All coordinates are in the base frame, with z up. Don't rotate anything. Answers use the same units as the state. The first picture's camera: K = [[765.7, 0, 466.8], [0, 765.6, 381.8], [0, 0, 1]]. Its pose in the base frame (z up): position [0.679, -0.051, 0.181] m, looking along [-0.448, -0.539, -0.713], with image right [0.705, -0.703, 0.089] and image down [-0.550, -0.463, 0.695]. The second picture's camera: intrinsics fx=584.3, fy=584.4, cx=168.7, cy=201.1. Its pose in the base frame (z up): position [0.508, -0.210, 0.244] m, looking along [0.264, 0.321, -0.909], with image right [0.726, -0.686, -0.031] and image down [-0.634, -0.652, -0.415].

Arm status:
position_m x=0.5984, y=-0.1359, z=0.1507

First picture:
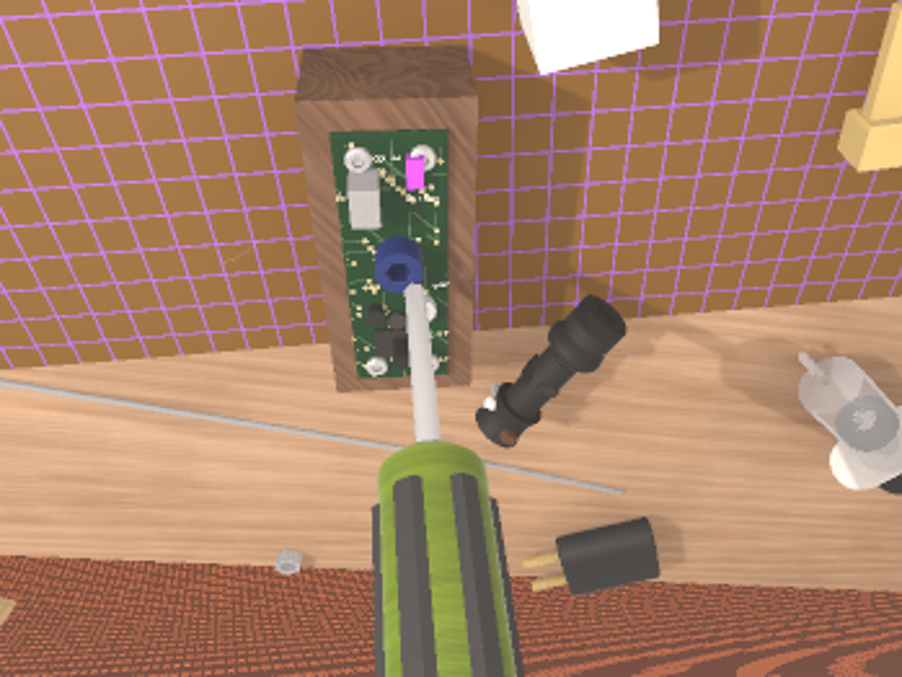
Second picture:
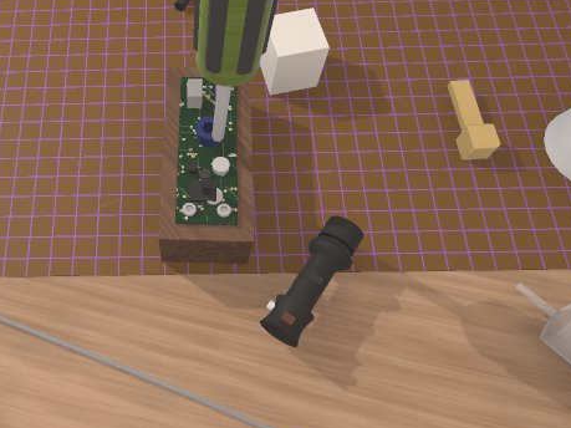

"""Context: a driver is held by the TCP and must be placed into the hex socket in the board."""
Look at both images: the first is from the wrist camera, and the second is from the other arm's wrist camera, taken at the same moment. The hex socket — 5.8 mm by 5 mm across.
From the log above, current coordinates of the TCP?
x=0.5984, y=-0.1359, z=0.1507

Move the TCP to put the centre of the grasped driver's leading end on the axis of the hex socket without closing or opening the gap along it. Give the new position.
x=0.5993, y=-0.1302, z=0.1507

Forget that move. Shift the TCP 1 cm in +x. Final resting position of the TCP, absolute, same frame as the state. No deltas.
x=0.6084, y=-0.1359, z=0.1507
